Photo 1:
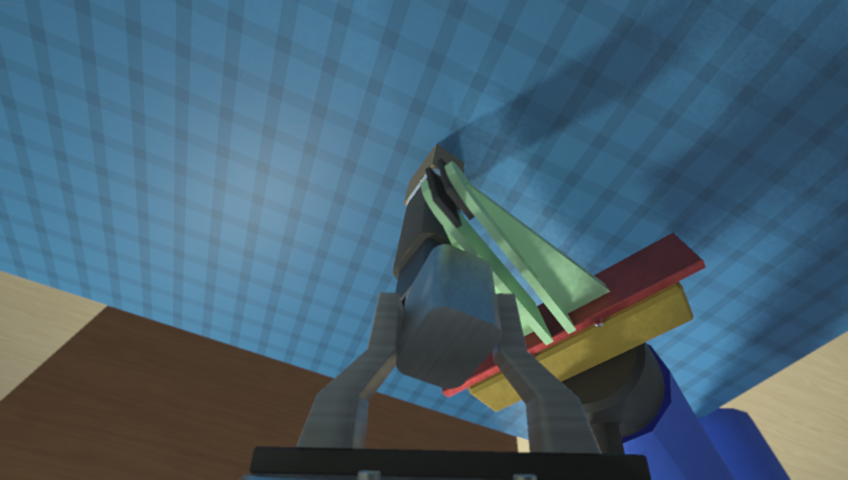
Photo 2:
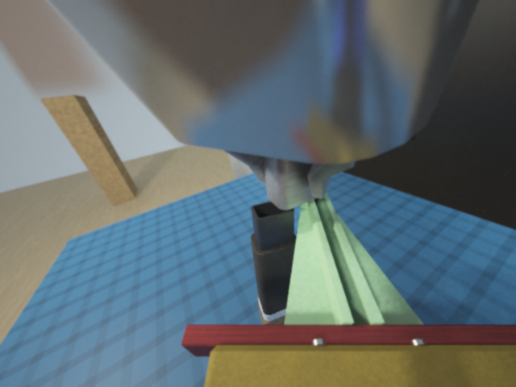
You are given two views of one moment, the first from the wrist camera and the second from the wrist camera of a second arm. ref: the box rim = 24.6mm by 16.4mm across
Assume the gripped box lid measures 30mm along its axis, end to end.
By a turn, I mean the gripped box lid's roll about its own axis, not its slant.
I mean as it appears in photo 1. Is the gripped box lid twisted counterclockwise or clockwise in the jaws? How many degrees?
27° clockwise
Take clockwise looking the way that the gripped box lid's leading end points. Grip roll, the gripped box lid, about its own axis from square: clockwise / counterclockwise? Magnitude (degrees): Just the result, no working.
27° clockwise
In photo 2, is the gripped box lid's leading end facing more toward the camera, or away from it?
away
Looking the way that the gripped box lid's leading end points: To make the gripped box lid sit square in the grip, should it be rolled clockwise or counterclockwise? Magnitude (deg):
27° counterclockwise
